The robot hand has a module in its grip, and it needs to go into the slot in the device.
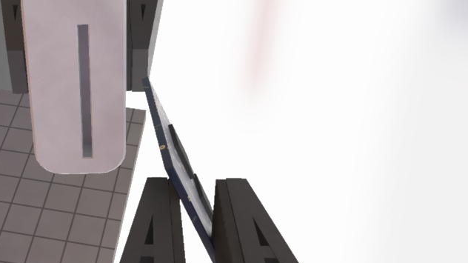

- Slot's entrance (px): (85, 95)
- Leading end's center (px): (173, 137)
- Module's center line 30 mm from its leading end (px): (197, 216)
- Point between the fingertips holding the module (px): (194, 206)
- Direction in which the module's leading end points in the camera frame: [-0.10, -0.50, 0.86]
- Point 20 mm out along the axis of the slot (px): (83, 143)
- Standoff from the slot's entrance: 6 mm
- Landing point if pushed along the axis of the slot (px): (171, 124)

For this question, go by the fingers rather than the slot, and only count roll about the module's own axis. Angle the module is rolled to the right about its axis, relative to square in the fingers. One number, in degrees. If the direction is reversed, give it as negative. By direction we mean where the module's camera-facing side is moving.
-24

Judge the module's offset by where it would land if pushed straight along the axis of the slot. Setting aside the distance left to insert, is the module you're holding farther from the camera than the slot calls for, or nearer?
Farther

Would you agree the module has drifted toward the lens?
No

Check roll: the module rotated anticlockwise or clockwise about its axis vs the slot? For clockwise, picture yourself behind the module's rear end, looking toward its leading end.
Anticlockwise

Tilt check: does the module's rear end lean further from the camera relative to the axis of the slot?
No

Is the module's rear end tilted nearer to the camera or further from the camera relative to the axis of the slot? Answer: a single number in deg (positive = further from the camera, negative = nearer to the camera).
-3

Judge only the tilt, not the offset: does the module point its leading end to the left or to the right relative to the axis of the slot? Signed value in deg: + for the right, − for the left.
-3

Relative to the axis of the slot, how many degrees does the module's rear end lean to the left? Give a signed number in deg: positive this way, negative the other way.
-3

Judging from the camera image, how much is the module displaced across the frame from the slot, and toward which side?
20 mm toward the right

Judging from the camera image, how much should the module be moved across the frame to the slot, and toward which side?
20 mm toward the left
